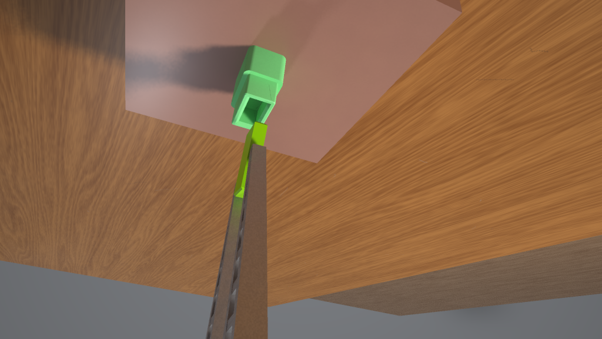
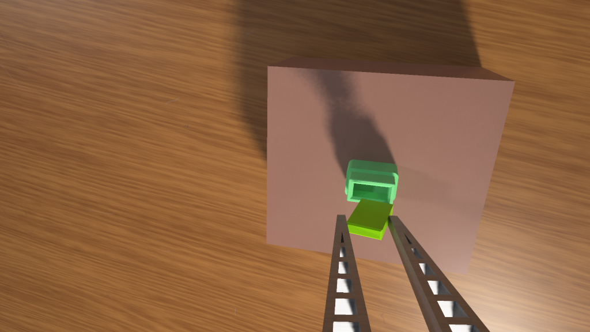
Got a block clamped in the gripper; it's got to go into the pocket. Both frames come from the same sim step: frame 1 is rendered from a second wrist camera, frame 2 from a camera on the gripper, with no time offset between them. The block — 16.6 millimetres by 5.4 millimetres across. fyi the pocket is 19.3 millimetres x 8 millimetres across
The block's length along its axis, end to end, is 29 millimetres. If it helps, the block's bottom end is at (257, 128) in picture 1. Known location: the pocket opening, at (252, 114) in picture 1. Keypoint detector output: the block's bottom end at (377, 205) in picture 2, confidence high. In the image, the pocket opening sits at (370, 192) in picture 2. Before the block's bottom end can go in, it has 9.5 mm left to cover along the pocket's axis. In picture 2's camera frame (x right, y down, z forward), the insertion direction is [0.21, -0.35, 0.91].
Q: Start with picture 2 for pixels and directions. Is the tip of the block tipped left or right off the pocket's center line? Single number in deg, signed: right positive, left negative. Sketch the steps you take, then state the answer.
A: Tip at (377, 205)
20 mm back along its center line: (368, 222)
If it were straight, that would be at (376, 224)
The difference has a component of 8.7 px left
At about 2.15 px/mm, that's 8.7 / 2.15 = 4.0 mm
Its tail end leans asin(4.0 / 20) = 12° that way, so its tip points right
So: 12

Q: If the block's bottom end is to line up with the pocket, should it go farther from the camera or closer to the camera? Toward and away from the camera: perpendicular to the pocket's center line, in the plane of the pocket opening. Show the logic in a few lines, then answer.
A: Picture 2: tip at (377, 205), pocket at (370, 192)
Picture 1: tip at (257, 128), pocket at (252, 114)
Let g be the gap along the axis, d the offset away from picture 2's camera, and s the offset to the right in picture 2
s ≈ 3.7 mm
In picture 2 it looks 6.3 mm out along the axis: 0.42 g + 0.91 d - 0.02 s = 6.3
In picture 1 it looks 5.7 mm out along the axis: 0.81 g + 0.06 d - 0.59 s = 5.7
Solving: g = 9.5 mm, d = 2.6 mm
So: closer
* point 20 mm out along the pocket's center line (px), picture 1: (245, 152)
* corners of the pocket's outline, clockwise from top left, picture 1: (249, 99), (267, 104), (254, 127), (238, 123)
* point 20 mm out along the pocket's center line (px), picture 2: (369, 209)
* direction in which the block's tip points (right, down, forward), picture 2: [0.41, -0.32, 0.86]
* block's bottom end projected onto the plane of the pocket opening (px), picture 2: (377, 197)
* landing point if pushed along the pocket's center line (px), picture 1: (259, 111)

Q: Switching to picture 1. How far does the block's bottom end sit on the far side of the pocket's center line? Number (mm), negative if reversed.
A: -3.4
